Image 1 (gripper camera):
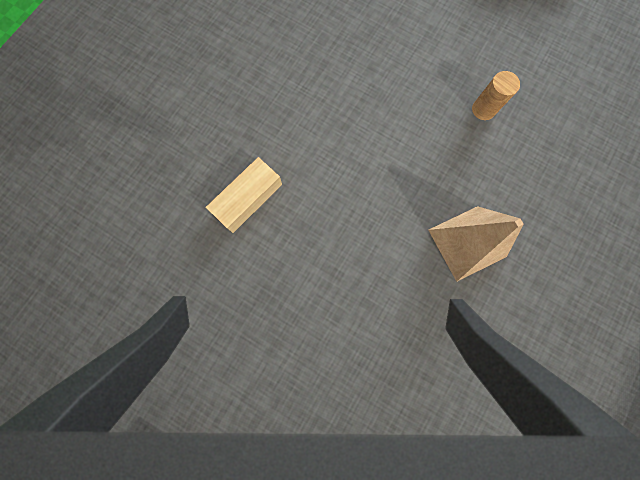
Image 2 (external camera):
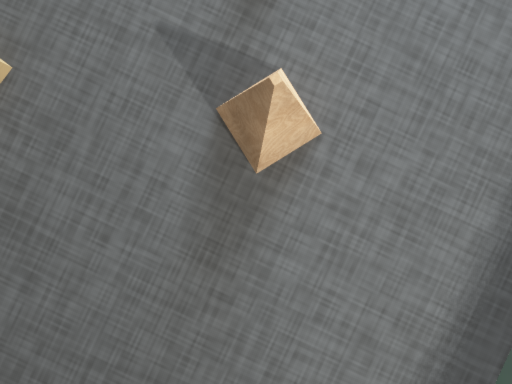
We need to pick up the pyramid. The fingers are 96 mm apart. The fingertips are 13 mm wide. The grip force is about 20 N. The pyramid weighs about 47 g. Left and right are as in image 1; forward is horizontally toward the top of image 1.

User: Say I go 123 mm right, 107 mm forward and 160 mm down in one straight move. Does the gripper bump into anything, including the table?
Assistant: Yes
